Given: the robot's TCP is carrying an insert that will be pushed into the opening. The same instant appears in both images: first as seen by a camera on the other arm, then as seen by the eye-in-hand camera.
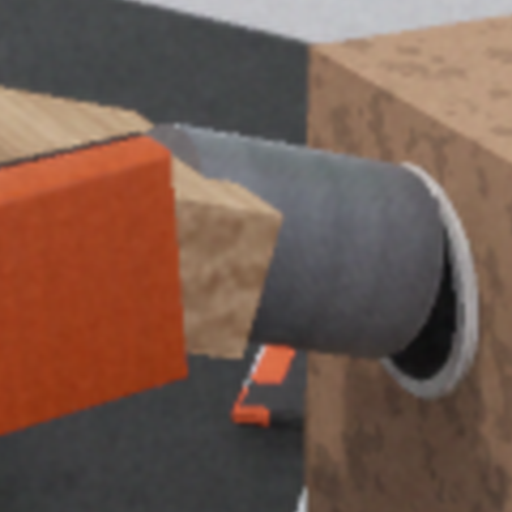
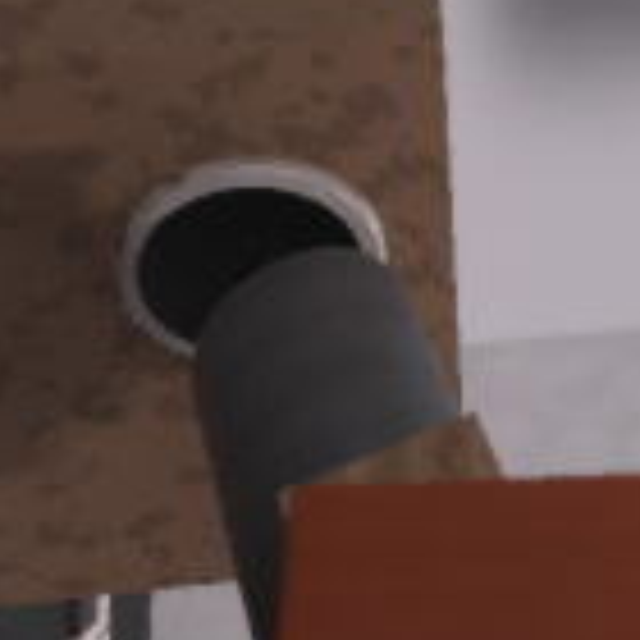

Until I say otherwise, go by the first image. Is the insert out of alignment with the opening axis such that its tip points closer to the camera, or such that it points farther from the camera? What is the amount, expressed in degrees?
farther, 7°
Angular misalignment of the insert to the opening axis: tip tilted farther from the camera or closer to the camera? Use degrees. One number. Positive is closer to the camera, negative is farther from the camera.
-7
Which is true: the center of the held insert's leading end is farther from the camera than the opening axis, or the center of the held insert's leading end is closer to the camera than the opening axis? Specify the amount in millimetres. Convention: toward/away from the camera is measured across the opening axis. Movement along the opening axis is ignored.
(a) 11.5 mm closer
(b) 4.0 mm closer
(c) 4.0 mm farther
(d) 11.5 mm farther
b
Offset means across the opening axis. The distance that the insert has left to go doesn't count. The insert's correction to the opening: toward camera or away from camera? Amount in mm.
Away from camera, 4.0 mm.
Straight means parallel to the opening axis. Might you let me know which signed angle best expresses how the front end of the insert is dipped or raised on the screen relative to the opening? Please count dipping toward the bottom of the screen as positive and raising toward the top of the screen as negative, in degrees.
+16°
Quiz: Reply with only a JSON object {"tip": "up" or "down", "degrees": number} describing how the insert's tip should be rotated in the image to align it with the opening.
{"tip": "up", "degrees": 16}
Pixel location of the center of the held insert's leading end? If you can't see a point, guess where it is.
(390, 263)
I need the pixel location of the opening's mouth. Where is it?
(406, 283)
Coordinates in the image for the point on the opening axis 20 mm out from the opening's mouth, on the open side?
(196, 324)
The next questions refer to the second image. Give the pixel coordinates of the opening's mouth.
(250, 272)
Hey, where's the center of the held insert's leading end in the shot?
(298, 334)
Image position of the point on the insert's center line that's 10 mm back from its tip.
(341, 458)
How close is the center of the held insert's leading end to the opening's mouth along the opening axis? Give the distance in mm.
3.2 mm
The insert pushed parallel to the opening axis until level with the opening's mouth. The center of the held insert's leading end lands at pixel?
(299, 296)
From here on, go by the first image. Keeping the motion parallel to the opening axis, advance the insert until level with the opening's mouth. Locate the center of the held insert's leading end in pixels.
(424, 257)
